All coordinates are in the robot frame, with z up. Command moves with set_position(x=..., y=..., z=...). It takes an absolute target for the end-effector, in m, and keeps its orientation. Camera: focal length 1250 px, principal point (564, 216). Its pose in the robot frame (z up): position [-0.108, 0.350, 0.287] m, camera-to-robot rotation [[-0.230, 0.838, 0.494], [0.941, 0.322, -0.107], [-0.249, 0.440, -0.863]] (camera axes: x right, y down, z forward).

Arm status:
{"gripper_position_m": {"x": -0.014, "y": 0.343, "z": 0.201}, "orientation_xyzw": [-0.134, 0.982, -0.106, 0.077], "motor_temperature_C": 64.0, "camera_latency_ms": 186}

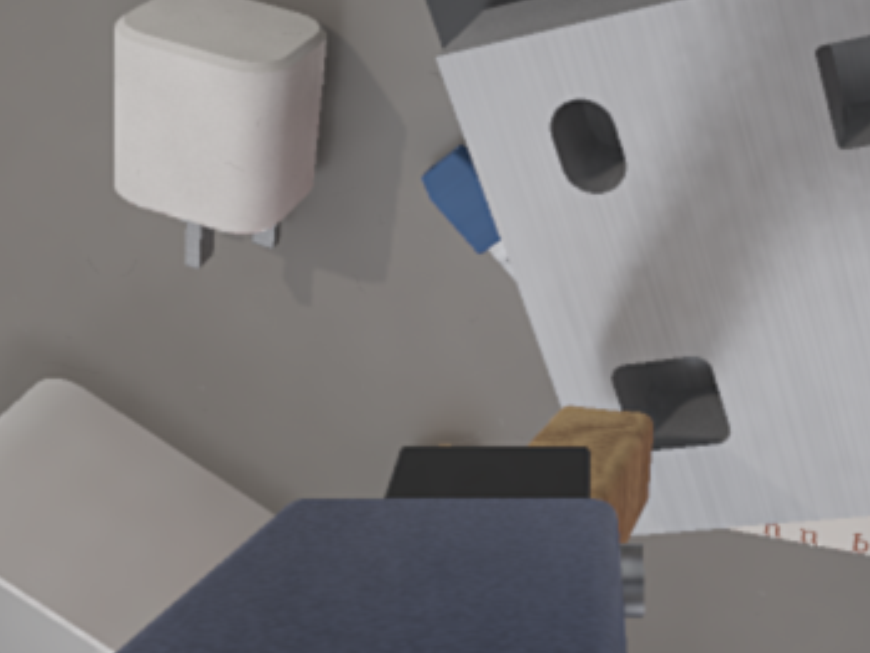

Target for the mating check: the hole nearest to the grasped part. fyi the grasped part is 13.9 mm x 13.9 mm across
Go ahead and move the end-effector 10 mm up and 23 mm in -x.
set_position(x=-0.037, y=0.343, z=0.211)
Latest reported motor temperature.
64.0 C
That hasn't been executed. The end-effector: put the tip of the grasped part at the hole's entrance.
set_position(x=-0.017, y=0.350, z=0.189)
